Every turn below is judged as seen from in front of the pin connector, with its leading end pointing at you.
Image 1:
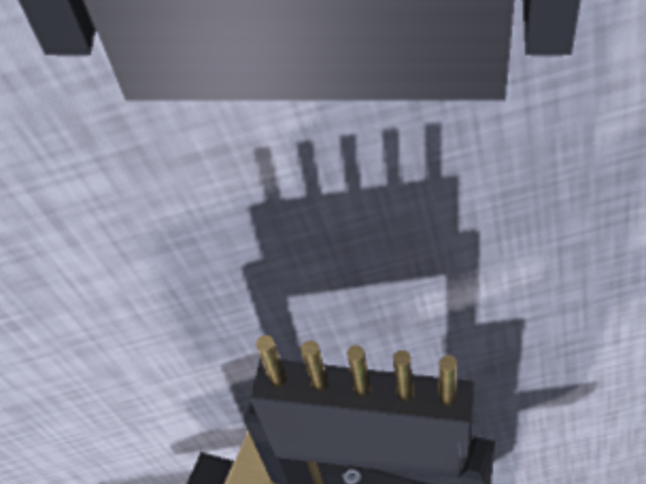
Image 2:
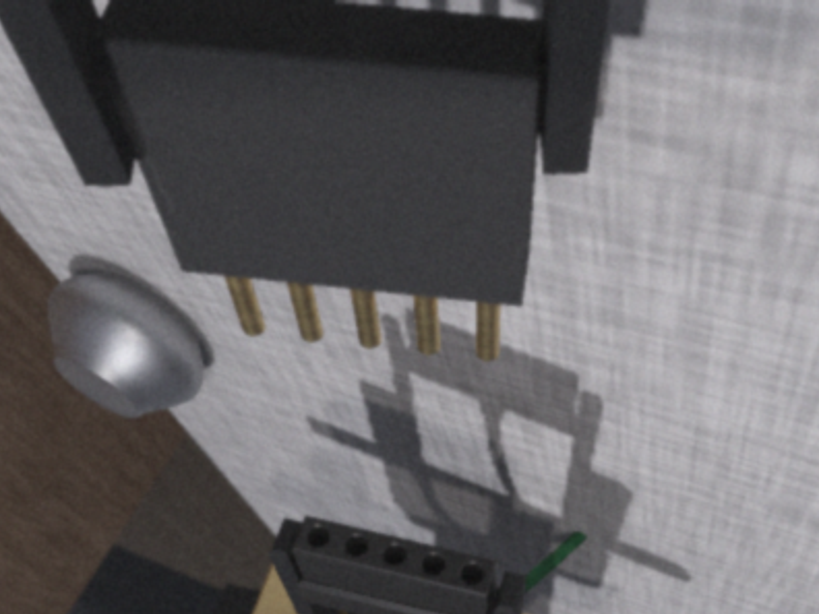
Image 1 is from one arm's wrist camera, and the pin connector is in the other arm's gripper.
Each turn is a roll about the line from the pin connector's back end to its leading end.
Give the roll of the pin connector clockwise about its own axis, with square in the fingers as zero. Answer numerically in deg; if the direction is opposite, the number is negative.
-9
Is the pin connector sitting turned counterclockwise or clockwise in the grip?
counterclockwise
